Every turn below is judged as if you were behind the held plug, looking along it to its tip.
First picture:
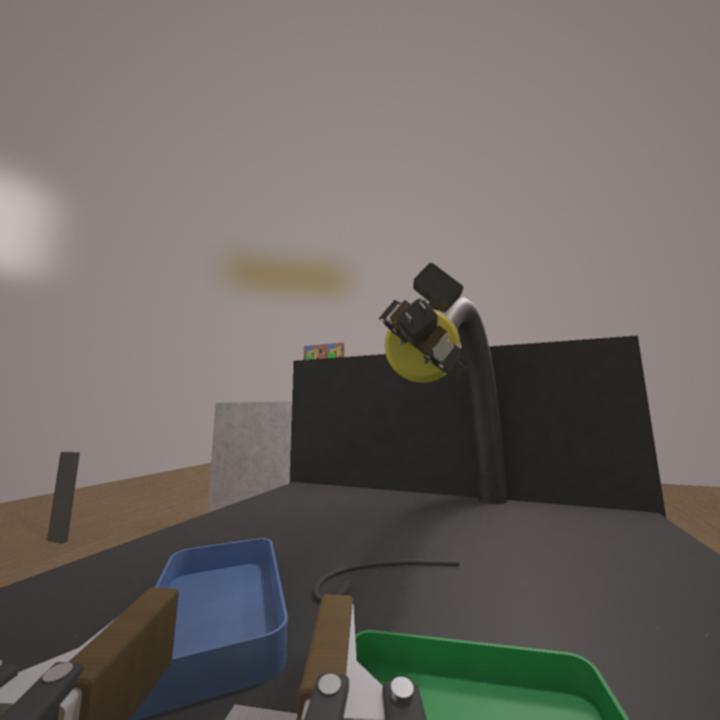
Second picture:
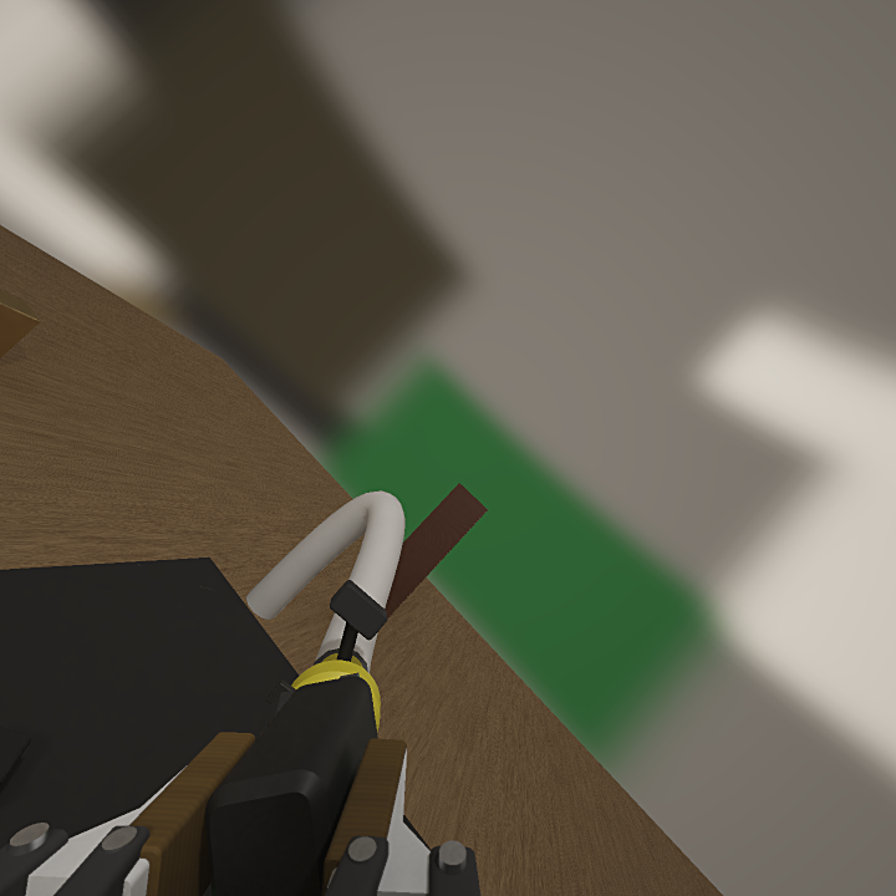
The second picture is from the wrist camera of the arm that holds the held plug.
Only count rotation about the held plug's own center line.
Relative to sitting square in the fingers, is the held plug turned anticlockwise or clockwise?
anticlockwise
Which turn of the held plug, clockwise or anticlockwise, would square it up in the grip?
clockwise
